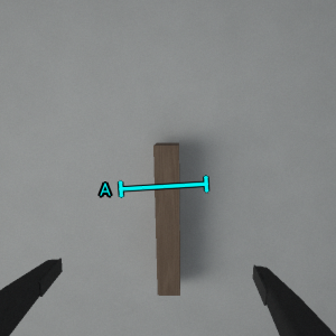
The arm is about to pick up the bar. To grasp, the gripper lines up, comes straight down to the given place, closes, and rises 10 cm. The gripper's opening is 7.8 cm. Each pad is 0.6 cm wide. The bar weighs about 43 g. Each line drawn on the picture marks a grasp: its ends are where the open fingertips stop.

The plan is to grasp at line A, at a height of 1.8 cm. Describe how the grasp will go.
It's held firmly, and lifts cleanly.
